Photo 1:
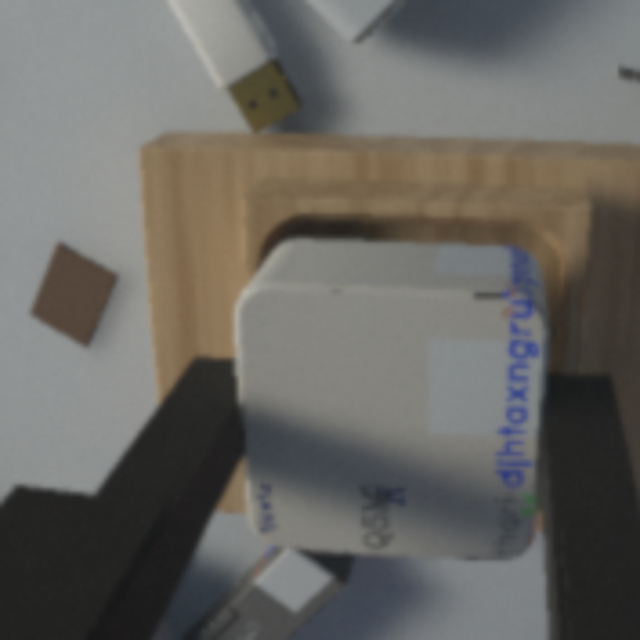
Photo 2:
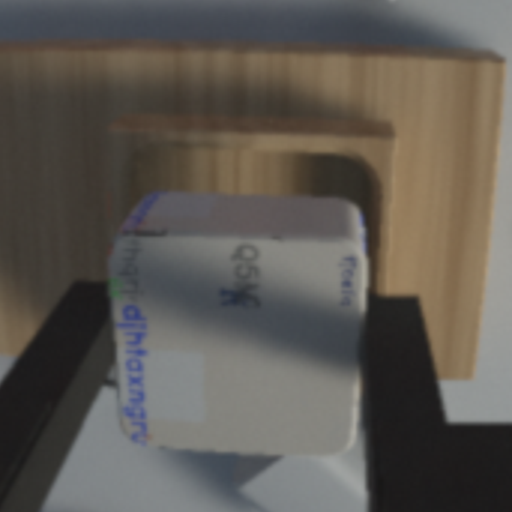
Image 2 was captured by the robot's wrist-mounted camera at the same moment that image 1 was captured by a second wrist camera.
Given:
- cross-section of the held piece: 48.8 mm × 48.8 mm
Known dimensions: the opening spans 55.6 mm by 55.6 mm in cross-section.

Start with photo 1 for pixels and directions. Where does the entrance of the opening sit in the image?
[412, 365]
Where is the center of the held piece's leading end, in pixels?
[404, 369]
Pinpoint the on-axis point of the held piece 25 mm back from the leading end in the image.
[388, 432]
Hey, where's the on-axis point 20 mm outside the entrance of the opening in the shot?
[402, 411]
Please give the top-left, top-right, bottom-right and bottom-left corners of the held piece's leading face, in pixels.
[272, 241], [539, 250], [526, 486], [283, 473]
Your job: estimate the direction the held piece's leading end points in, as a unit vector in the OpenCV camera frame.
[0.07, -0.27, 0.96]
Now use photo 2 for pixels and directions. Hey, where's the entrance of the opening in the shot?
[248, 269]
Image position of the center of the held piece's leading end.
[247, 298]
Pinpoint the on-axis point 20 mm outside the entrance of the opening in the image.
[238, 306]
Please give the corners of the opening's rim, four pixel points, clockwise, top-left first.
[125, 148], [375, 156], [362, 379], [136, 367]
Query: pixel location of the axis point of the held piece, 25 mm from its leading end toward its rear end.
[235, 352]
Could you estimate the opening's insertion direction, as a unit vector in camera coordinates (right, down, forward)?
[0.07, -0.27, 0.96]
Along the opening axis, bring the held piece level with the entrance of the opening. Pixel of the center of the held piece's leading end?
[251, 282]
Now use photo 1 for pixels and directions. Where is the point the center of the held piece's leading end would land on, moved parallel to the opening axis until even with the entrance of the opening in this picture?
[408, 350]
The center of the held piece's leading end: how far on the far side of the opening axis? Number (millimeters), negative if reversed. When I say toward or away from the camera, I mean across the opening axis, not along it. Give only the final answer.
-3.0
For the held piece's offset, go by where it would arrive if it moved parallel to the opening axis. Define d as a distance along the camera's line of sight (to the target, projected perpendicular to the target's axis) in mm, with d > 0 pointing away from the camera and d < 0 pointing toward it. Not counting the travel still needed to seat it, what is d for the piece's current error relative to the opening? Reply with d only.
-3.0
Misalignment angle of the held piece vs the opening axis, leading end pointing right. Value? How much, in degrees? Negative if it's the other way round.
0
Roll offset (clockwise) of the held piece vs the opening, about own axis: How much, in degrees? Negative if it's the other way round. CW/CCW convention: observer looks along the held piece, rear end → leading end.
0
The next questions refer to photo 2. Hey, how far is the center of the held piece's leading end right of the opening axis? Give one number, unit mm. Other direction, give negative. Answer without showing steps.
1.5
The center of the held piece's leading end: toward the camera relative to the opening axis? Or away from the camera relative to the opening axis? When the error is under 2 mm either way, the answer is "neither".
Away
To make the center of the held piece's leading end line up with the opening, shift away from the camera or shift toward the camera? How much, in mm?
Toward, 2.9 mm
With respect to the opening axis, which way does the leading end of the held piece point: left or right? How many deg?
0 deg
